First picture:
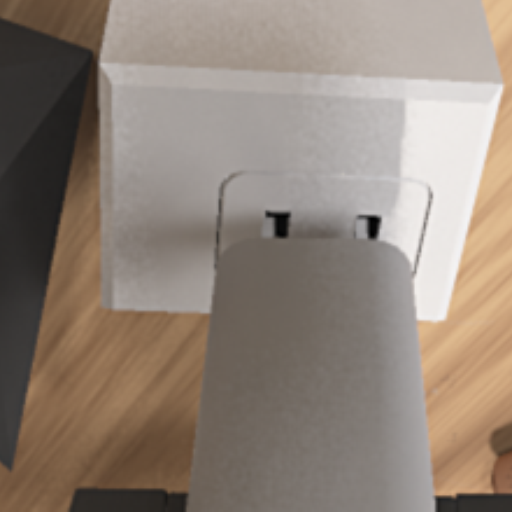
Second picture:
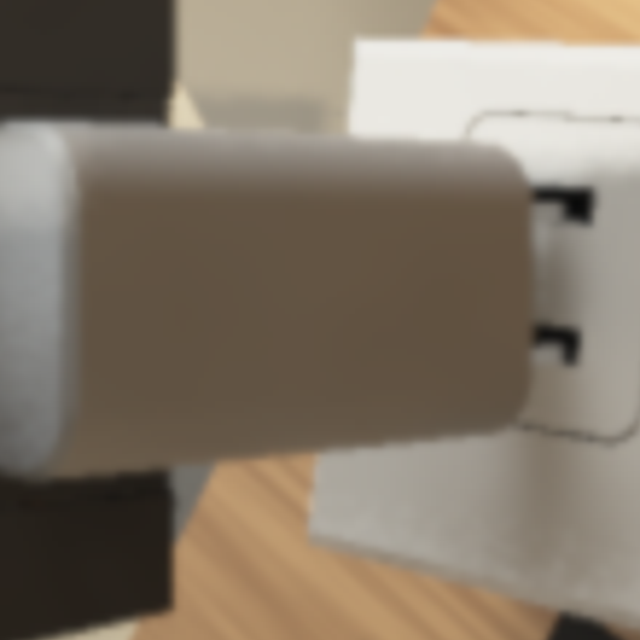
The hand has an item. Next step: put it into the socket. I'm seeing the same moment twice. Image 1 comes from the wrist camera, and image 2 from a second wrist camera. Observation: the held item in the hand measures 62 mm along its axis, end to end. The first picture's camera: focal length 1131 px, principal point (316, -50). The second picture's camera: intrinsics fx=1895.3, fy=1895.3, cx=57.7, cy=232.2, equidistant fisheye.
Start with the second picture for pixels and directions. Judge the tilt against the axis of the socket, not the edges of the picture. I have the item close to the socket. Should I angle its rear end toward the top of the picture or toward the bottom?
Top

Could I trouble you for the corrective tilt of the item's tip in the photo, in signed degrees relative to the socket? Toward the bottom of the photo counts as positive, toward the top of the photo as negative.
+3°

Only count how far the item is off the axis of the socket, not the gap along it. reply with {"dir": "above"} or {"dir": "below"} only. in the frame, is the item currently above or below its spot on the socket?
{"dir": "below"}

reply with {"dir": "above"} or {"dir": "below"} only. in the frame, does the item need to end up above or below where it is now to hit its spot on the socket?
{"dir": "above"}

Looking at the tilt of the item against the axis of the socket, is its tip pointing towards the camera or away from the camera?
towards

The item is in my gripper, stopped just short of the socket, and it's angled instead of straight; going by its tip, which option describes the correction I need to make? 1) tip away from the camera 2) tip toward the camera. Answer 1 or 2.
1
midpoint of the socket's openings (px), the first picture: (321, 234)
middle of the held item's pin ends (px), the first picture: (314, 234)
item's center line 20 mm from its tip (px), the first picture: (313, 345)
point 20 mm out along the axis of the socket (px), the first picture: (327, 357)
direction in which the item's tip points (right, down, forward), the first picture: [0.01, -0.46, 0.89]
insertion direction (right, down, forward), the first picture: [-0.03, -0.56, 0.83]
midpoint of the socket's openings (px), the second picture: (550, 273)
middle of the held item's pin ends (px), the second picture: (537, 283)
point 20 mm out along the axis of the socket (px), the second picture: (417, 266)
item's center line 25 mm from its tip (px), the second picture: (338, 288)
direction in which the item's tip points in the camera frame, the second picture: [0.82, 0.00, 0.57]
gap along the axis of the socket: 0.8 mm
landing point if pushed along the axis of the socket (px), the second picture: (542, 283)
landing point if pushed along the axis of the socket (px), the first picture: (314, 229)

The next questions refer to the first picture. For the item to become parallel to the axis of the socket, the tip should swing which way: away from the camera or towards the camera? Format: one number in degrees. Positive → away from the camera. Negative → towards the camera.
-7

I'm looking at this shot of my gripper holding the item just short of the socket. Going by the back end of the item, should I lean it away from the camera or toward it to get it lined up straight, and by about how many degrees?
Away from the camera, 7°
